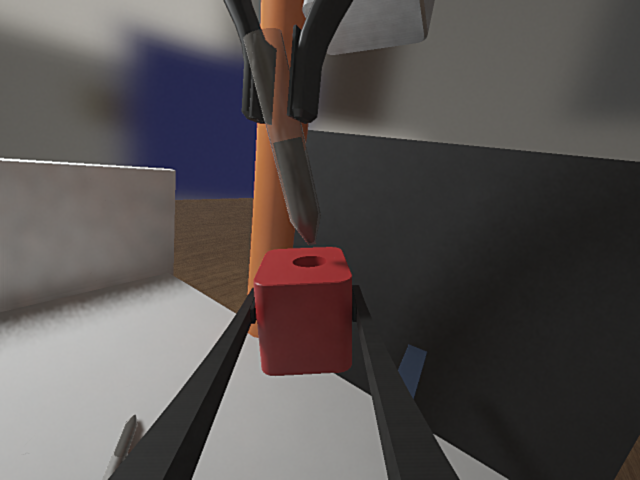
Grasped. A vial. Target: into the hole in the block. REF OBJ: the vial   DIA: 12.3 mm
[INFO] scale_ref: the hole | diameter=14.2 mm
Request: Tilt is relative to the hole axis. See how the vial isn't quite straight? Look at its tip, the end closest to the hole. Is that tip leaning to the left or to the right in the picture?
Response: Right

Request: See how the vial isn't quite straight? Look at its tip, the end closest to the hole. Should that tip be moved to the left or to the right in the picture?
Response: Left

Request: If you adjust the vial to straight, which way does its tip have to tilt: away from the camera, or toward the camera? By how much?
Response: Toward the camera, 6 degrees

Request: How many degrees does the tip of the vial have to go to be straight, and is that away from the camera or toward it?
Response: 6°, toward the camera

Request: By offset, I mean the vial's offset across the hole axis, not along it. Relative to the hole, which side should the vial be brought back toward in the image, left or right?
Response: Left
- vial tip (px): [311, 243]
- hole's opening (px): [309, 261]
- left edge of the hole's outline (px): [292, 261]
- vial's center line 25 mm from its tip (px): [297, 183]
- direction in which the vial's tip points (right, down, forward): [0.20, 0.91, 0.36]
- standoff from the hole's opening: 7.7 mm
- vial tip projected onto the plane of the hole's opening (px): [312, 261]
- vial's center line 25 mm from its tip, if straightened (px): [309, 181]
